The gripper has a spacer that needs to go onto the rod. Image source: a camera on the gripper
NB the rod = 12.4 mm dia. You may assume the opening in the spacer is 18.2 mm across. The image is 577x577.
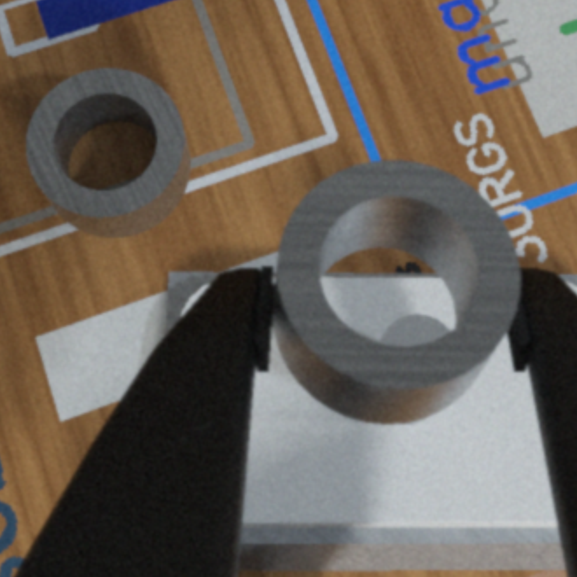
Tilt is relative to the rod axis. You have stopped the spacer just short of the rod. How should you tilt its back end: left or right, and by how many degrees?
Left, 2°
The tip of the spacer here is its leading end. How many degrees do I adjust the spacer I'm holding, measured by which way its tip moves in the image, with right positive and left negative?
2°
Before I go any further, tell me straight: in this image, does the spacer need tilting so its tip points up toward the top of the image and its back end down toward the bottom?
Yes
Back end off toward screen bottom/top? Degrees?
Toward screen top, 3°
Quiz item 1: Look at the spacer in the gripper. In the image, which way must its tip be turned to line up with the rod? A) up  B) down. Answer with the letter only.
A
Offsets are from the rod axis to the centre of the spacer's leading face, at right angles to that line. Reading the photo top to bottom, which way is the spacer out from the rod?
Toward the bottom
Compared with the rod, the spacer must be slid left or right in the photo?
Right
